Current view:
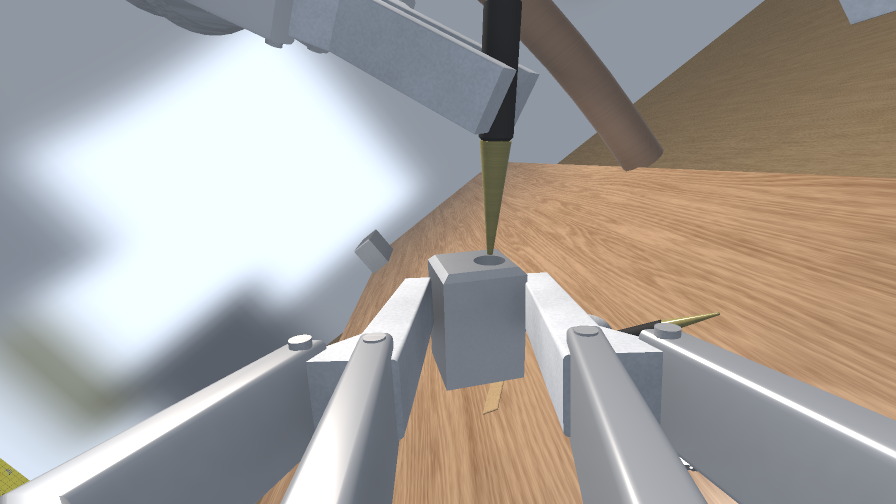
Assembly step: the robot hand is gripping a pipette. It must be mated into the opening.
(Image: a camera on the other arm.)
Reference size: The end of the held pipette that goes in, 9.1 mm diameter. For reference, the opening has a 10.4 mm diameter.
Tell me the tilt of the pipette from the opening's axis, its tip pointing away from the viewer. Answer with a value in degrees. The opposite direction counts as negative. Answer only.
1

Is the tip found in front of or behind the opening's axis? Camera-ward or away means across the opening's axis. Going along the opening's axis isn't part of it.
In front

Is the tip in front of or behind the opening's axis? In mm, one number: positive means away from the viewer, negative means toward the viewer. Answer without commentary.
-6

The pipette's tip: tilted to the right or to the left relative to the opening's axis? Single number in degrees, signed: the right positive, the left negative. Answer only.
-2

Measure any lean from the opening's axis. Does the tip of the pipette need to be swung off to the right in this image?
Yes.

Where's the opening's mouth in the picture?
(489, 260)

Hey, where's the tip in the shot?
(489, 253)

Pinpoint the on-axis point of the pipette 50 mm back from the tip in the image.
(498, 79)

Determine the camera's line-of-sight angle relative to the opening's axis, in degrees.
71°

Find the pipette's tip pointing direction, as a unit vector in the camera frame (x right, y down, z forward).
[-0.02, 0.95, 0.32]

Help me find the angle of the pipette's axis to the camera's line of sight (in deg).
71°

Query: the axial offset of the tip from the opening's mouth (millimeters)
4 mm

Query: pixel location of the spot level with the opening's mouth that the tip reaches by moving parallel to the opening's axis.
(489, 266)

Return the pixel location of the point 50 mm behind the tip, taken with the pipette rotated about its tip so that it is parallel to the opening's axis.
(490, 79)
